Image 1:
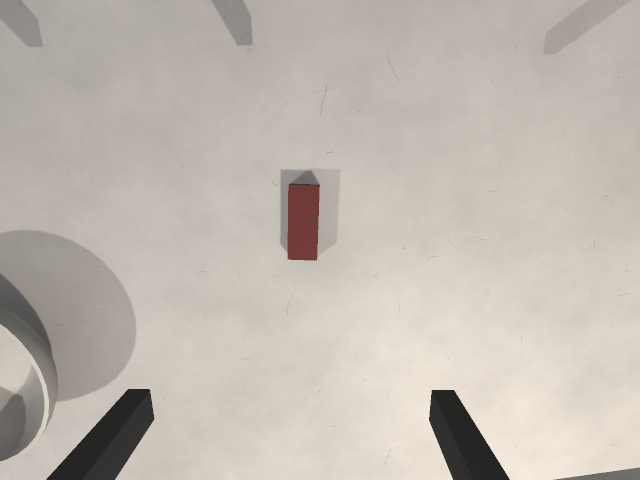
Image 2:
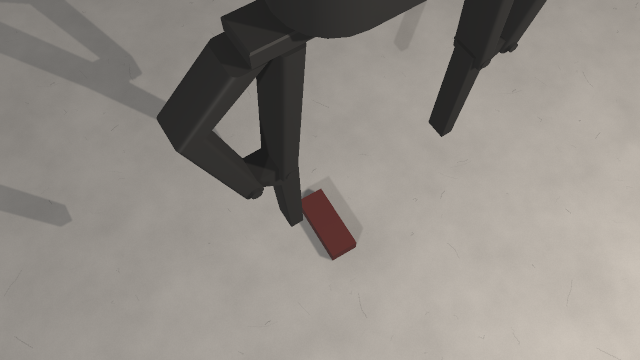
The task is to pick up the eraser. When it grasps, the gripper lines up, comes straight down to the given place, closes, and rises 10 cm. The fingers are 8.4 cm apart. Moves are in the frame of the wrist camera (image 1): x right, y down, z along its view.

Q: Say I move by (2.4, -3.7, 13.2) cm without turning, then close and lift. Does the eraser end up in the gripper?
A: No.
